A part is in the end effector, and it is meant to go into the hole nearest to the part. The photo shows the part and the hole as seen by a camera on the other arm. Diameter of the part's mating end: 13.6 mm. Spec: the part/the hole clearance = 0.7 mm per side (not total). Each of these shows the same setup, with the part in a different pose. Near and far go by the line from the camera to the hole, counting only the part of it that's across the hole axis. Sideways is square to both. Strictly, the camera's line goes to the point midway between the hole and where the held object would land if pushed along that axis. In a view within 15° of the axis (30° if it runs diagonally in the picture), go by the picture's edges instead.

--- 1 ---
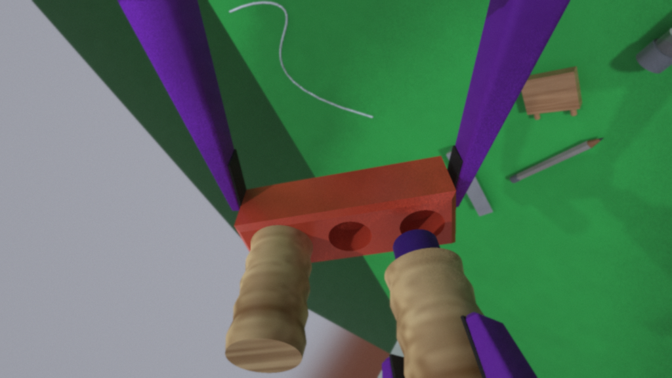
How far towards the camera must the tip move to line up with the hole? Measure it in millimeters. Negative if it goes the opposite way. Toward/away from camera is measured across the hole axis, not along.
-4
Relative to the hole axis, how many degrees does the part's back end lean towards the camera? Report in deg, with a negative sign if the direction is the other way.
-4.1
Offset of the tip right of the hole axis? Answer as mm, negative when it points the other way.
-4
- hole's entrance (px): (422, 226)
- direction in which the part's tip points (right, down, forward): [-0.07, -0.67, 0.74]

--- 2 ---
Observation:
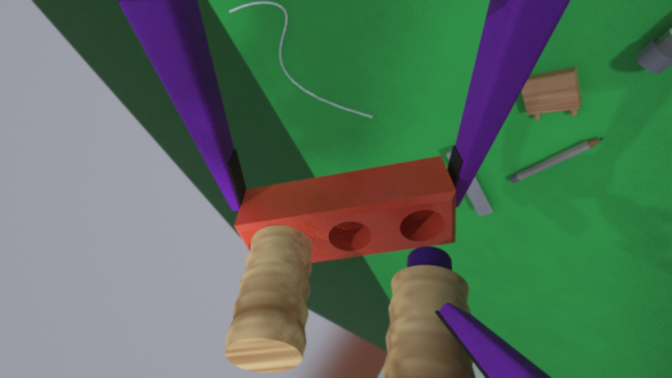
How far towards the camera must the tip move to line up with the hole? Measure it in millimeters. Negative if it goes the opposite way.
+4
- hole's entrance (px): (422, 226)
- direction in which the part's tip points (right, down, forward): [0.21, -0.66, 0.72]

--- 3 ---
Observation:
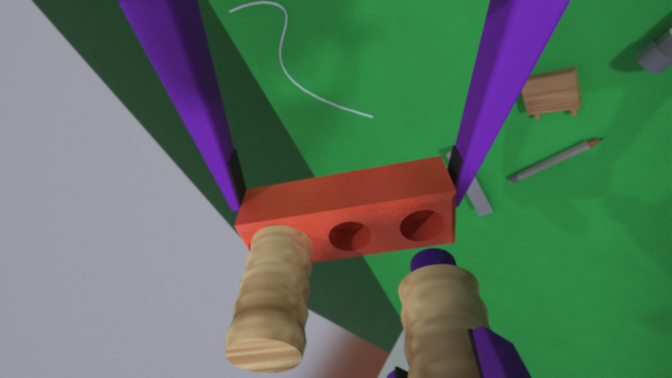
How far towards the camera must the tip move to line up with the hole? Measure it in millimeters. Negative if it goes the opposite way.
+2
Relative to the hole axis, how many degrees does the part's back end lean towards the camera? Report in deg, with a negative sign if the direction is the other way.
+4.9
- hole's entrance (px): (422, 226)
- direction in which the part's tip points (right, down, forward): [0.08, -0.58, 0.81]

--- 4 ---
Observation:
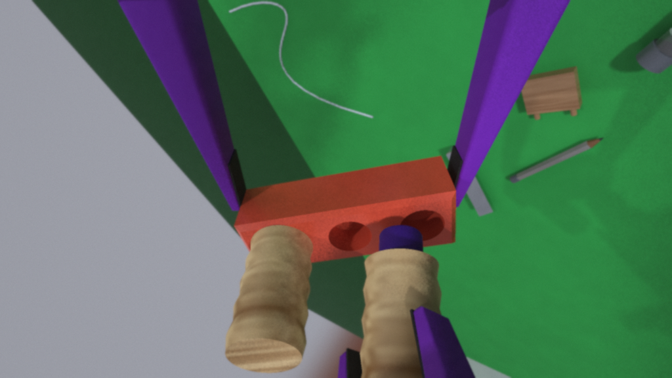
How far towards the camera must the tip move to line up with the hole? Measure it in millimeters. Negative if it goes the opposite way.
-3
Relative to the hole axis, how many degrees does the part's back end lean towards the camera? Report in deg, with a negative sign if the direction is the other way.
-11.7
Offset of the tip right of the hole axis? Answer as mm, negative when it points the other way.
-7
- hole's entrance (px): (422, 226)
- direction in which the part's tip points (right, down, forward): [0.10, -0.80, 0.59]

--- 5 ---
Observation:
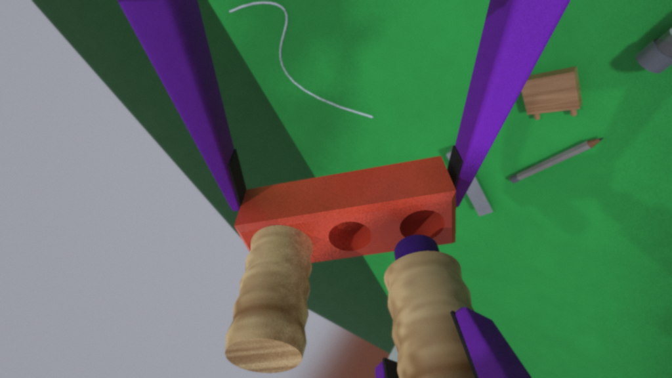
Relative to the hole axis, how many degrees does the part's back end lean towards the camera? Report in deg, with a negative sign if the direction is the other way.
+0.5
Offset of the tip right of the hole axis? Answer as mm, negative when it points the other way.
-4
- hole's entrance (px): (422, 226)
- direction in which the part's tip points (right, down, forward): [-0.01, -0.62, 0.78]

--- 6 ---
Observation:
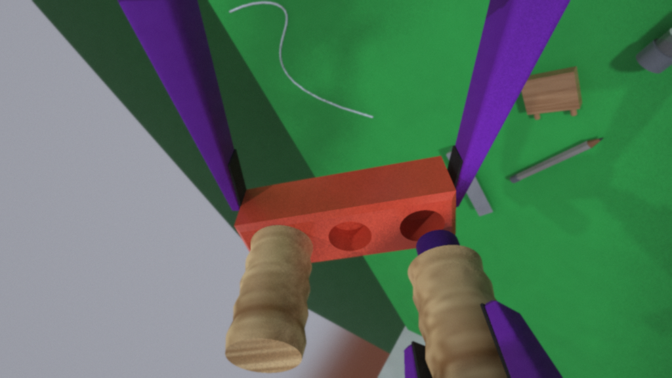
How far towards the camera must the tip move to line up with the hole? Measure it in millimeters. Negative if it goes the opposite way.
+4
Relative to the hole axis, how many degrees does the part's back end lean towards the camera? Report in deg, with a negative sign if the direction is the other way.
+0.2
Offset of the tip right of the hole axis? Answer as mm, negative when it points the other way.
+3
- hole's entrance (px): (422, 226)
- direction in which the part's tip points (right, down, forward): [0.00, -0.63, 0.78]

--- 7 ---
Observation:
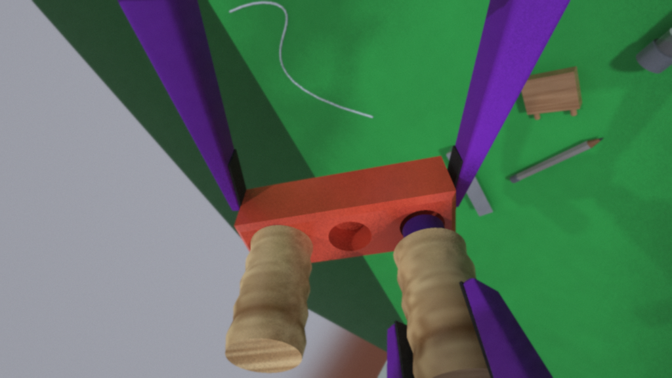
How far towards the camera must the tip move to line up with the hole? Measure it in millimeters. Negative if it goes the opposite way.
0
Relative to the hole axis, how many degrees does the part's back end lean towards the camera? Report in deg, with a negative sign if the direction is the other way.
0.0
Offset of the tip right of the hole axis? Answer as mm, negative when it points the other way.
0
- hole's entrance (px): (422, 226)
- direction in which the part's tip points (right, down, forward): [0.00, -0.63, 0.77]

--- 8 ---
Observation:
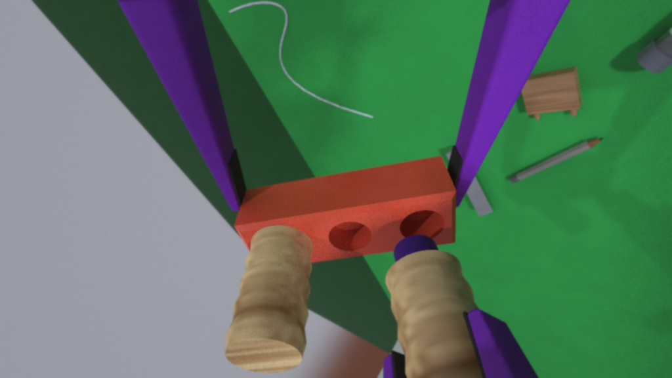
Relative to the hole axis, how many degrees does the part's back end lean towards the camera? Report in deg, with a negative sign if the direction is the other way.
+0.7
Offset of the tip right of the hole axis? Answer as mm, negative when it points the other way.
-4
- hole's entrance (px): (422, 226)
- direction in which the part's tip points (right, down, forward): [-0.06, -0.61, 0.79]
